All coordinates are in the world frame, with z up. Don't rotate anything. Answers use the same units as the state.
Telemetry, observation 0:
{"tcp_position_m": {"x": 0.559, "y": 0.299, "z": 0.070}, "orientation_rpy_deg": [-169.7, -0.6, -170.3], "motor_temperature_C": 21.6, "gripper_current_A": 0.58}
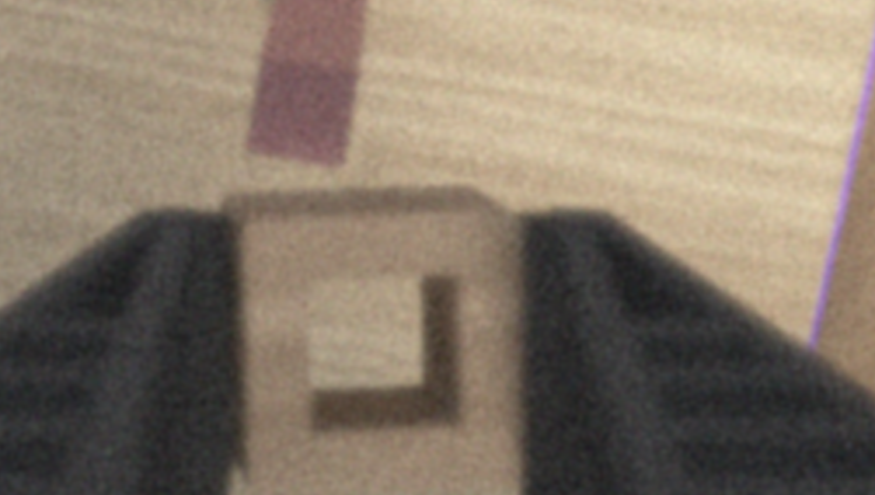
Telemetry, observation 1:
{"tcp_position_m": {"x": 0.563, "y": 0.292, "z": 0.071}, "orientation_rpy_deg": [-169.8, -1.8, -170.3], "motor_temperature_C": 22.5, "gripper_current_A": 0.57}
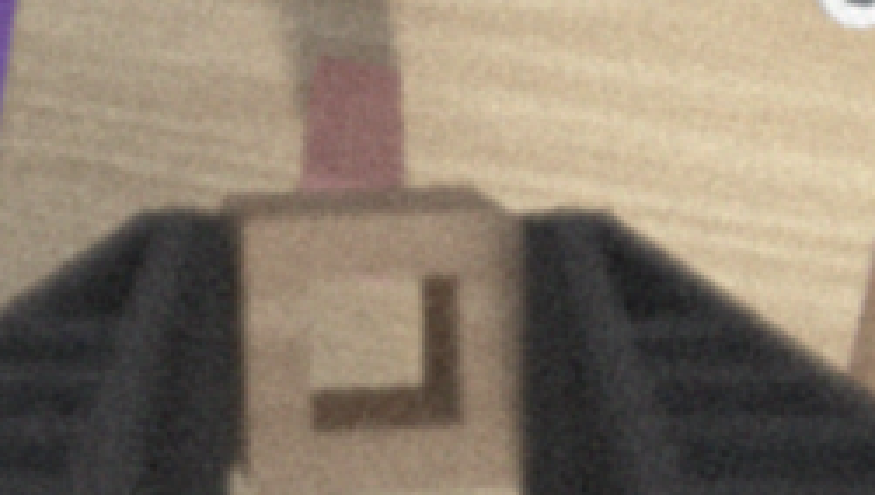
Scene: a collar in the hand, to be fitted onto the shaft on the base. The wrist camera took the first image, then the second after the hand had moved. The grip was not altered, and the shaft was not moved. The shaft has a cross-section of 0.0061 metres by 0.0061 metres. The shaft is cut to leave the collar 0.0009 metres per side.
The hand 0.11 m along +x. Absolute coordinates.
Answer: {"x": 0.673, "y": 0.292, "z": 0.071}

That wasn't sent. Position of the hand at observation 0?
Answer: {"x": 0.559, "y": 0.299, "z": 0.070}

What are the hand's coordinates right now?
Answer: {"x": 0.563, "y": 0.292, "z": 0.071}
